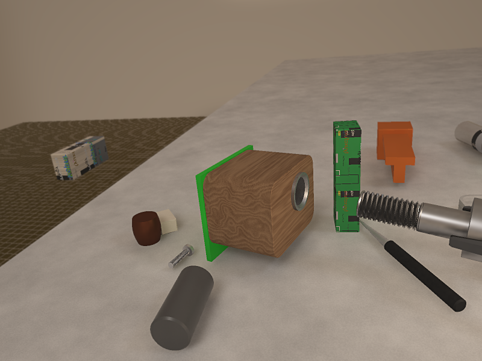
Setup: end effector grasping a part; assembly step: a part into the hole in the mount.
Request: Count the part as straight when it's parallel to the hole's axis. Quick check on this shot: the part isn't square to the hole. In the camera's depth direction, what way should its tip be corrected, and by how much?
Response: Away from the camera, 3°
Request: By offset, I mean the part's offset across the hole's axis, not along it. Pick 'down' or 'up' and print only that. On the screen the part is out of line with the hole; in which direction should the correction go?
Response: up
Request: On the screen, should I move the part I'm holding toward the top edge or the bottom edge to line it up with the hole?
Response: top
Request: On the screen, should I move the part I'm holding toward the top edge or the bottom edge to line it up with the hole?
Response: top
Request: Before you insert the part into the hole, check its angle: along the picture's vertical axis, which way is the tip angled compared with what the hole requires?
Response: Up
